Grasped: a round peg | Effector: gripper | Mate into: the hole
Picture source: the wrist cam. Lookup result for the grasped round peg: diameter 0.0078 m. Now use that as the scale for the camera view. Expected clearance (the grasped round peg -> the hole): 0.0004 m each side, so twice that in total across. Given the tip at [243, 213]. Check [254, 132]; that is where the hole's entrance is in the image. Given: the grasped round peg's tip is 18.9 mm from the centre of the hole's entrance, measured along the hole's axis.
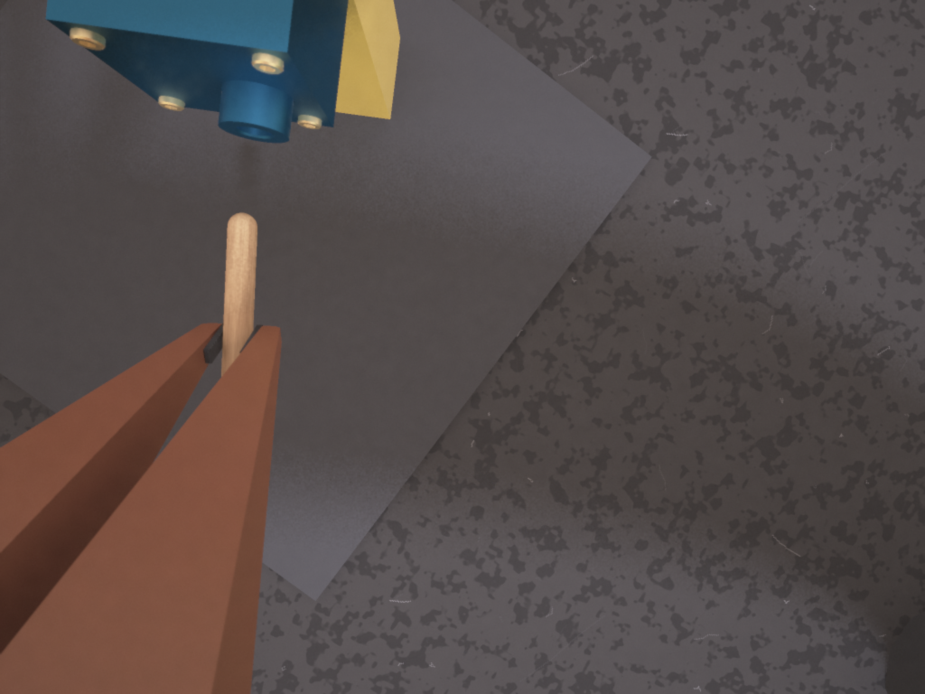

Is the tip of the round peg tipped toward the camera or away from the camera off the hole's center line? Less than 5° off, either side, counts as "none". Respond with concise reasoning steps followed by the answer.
If it were straight, the round peg would be seen about 83° from end-on
It's seen about 81° from end-on
Its tail end leans 83 - 81 = 2° toward the camera, so its tip points away from the camera
=> none
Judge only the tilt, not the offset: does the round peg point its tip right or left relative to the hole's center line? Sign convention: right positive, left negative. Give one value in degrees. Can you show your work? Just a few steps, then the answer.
Tip at [243, 213]
30 mm back along its center line: [238, 322]
If it were straight, that would be at [231, 321]
The difference has a component of 7.5 px right
At about 3.86 px/mm, that's 7.5 / 3.86 = 1.9 mm
Its tail end leans asin(1.9 / 30) = 4° that way, so its tip points left
=> -4
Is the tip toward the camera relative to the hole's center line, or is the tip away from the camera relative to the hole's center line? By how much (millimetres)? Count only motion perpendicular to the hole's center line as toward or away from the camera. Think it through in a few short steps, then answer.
Tip at [243, 213], hole at [254, 132]
Gap along the axis ≈ 18.9 mm
Pushed straight in, it lands at [250, 143]
Its miss has a component of 11.6 px away from the camera
Scale that way ≈ 0.86 px/mm
Offset = 11.6 / 0.86 = 13.5 mm
=> away, 13.5 mm
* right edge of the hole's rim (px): [272, 136]
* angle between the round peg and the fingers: 62°
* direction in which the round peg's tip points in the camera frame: [0.05, -1.00, -0.02]
